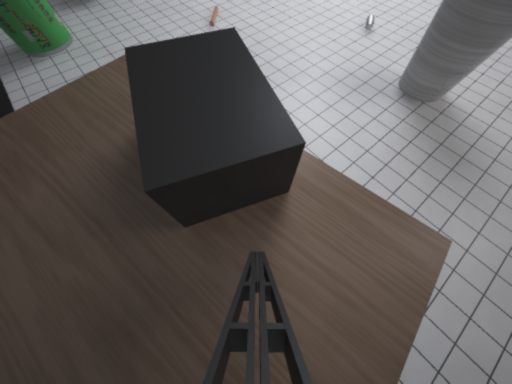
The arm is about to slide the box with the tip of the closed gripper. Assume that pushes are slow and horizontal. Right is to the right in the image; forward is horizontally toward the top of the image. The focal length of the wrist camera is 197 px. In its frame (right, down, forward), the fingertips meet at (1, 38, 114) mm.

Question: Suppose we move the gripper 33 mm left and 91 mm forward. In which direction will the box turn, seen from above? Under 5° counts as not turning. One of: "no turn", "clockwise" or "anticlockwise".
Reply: no turn
